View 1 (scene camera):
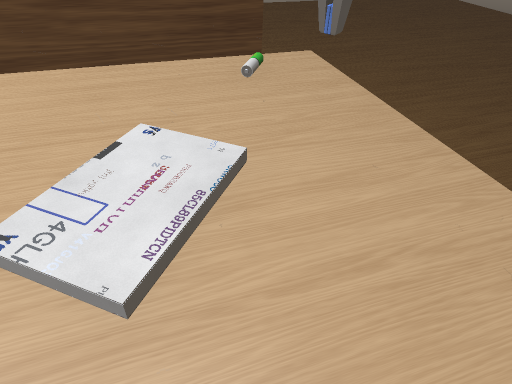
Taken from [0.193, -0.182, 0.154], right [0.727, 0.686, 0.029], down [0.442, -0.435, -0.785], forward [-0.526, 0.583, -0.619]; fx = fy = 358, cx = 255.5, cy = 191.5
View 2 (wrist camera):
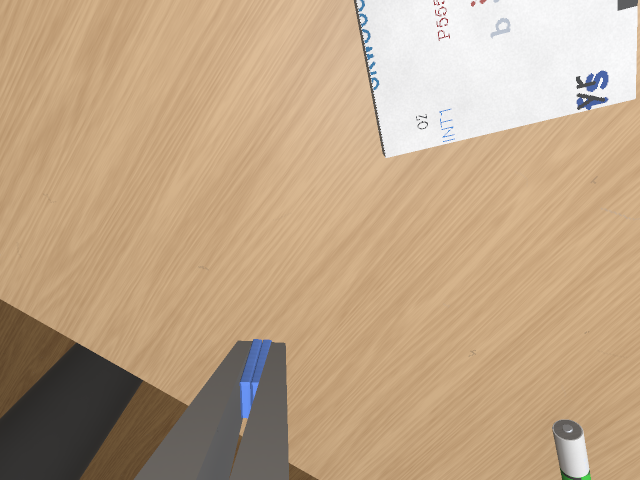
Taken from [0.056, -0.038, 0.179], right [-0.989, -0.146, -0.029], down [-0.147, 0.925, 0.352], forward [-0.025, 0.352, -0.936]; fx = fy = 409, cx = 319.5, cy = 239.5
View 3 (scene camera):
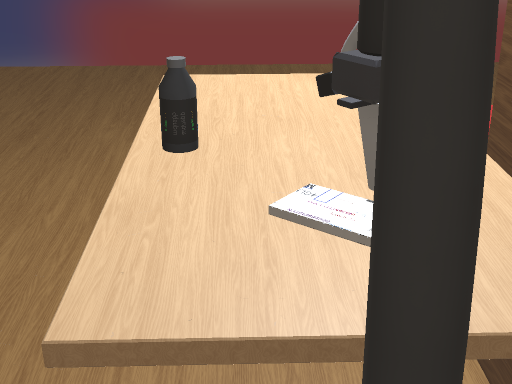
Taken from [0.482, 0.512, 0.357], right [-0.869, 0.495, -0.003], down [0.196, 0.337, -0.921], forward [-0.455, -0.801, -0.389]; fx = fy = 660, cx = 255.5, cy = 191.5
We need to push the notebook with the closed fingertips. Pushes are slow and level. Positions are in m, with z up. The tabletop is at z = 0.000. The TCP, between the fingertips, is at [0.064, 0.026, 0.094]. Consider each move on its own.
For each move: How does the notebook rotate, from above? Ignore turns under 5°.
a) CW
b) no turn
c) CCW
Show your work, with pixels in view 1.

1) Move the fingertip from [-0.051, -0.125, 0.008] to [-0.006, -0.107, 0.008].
Center of mass: [135, 194]
Path: [52, 167] to [109, 183]
Looking along the push, its line passes 0.001 m left of the center of mass.
That leaves almost no lever to turn it.
Answer: b

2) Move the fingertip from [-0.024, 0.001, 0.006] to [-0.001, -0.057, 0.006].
Center of mass: [135, 194]
Path: [213, 123] to [175, 159]
Looking along the push, its line passes 0.002 m left of the center of mass.
That leaves almost no lever to turn it.
Answer: b

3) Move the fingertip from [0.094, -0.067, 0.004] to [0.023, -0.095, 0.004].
Center of mass: [135, 194]
Path: [260, 231] to [149, 199]
Looking along the push, its line passes 0.002 m right of the center of mass.
That leaves almost no lever to turn it.
Answer: b

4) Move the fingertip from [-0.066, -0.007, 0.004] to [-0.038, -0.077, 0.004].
Center of mass: [135, 194]
Path: [177, 113] to [125, 153]
Looking along the push, its line passes 0.040 m right of the center of mass.
Pushing on the right turns it counterclockwise.
Answer: c

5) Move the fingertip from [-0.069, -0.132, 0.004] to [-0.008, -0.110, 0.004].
Center of mass: [135, 194]
Path: [34, 165] to [104, 188]
Looking along the push, its line passes 0.002 m right of the center of mass.
That leaves almost no lever to turn it.
Answer: b
